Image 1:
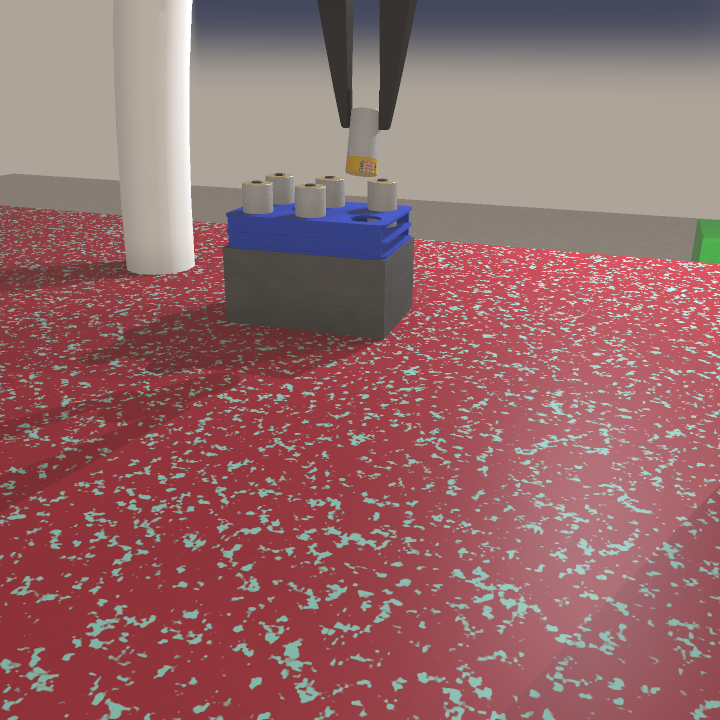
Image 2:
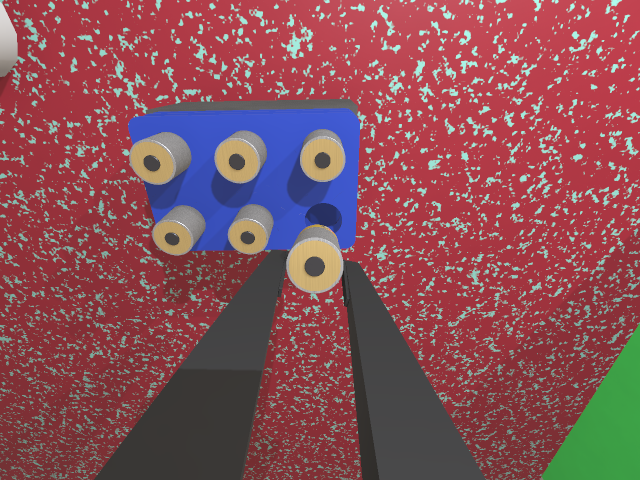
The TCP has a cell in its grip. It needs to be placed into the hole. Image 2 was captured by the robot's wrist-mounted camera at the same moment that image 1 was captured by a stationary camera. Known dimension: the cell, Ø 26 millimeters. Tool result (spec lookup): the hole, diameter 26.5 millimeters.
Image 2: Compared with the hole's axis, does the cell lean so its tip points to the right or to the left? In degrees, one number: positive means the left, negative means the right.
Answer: -1
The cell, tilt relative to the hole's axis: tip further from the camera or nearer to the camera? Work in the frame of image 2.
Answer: Further
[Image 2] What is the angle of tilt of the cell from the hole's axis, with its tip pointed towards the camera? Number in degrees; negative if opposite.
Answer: -19
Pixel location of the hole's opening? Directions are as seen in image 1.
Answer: x=365, y=218
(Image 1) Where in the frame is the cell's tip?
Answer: x=361, y=174
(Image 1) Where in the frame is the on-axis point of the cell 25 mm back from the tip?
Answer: x=364, y=143
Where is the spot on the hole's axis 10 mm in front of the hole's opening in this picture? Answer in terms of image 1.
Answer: x=365, y=206
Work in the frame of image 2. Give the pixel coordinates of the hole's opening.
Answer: x=323, y=220
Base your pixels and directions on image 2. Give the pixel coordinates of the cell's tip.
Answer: x=317, y=245
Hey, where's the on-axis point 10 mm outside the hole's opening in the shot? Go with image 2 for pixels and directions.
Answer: x=323, y=226
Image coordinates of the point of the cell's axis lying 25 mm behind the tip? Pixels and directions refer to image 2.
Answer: x=316, y=254
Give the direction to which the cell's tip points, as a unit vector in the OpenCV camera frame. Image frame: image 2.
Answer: [0.01, -0.16, 0.99]
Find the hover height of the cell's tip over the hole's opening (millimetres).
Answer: 36.1 mm
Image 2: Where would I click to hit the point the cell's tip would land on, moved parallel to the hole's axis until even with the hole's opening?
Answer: x=317, y=221
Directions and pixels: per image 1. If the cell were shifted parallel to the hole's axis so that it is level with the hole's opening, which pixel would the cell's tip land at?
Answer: x=360, y=218
